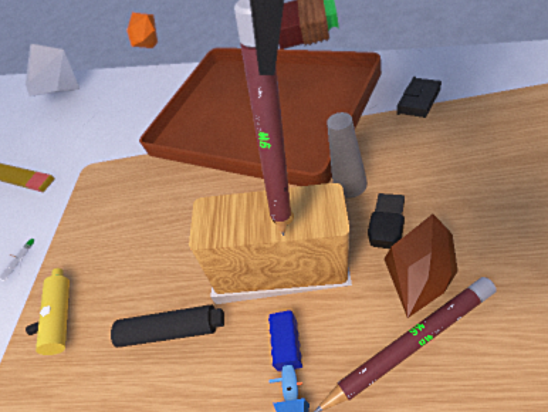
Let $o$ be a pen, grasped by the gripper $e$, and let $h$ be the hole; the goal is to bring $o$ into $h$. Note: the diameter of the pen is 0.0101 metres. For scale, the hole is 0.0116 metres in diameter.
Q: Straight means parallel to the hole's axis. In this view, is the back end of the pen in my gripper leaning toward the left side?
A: No
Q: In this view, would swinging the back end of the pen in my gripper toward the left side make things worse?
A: No
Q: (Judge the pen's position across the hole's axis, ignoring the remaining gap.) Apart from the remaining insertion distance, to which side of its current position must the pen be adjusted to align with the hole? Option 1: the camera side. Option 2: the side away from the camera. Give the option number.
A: 2
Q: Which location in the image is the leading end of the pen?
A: [283, 235]
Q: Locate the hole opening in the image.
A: [282, 216]
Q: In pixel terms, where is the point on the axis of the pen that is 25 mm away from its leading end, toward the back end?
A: [279, 203]
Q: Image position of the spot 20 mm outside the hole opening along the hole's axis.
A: [278, 192]
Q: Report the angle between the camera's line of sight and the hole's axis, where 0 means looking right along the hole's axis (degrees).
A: 37.0
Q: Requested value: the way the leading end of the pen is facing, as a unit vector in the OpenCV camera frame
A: [0.11, 0.60, 0.79]
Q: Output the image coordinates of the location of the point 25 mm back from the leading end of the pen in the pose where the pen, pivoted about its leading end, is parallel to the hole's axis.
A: [277, 204]
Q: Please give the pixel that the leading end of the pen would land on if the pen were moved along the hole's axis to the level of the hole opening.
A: [283, 237]
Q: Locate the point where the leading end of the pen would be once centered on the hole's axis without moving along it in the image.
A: [282, 214]
